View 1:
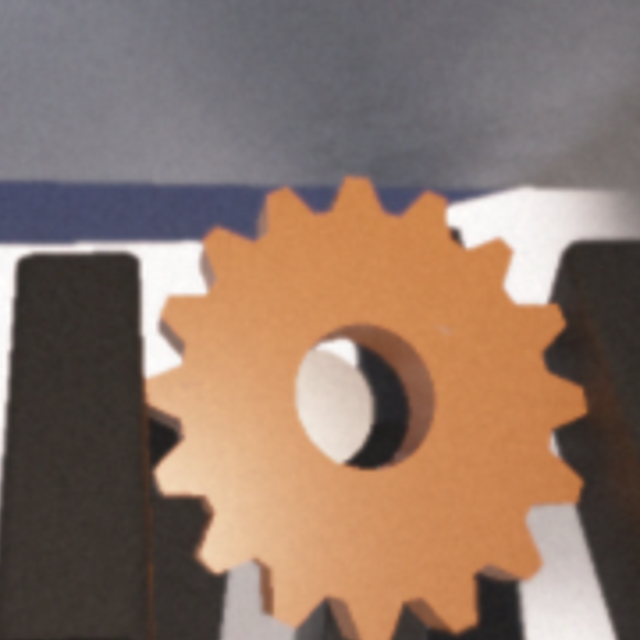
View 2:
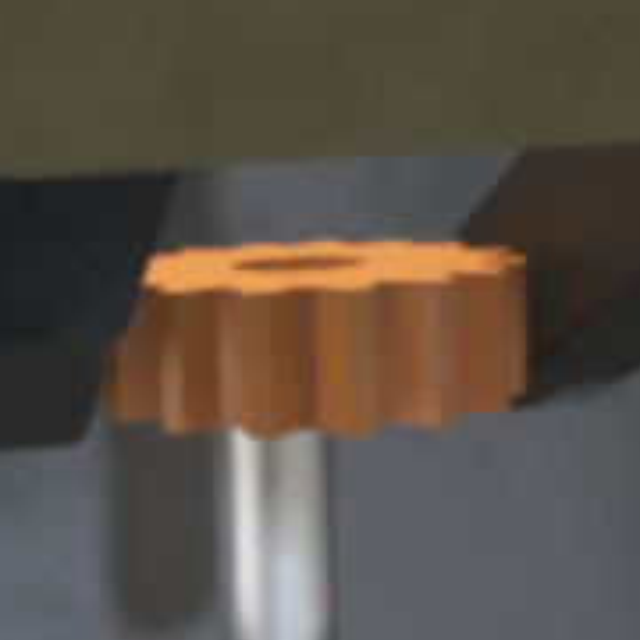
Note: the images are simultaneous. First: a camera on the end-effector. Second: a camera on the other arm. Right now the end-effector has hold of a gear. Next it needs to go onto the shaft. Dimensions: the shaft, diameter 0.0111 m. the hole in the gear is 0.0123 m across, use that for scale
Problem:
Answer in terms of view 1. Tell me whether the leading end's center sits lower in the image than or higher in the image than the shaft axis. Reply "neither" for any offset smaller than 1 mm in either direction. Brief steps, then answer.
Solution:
Leading end at (345, 407), shaft at (315, 406)
Gap along the axis ≈ 1.4 mm
Pushed straight on, it lands at (343, 409)
Its miss has a component of 2.8 px down in the image
Scale that way ≈ 10.89 px/mm
Offset = 2.8 / 10.89 = 0.3 mm
So: neither
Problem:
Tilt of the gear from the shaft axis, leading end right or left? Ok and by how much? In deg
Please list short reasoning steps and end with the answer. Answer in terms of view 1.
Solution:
Leading end at (345, 407)
10 mm back along its center line: (362, 397)
If it were straight, that would be at (362, 397)
The difference has a component of 0.0 px left
At about 11.18 px/mm, that's 0.0 / 11.18 = 0.0 mm
Its rear end leans asin(0.0 / 10) = 0° that way
So: 0°
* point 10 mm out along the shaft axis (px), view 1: (329, 395)
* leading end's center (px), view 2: (301, 389)
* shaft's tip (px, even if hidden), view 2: (271, 406)
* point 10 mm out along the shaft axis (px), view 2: (268, 298)
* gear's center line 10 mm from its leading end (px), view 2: (298, 281)
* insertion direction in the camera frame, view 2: [0.06, 0.99, 0.16]
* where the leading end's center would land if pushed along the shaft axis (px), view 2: (301, 404)
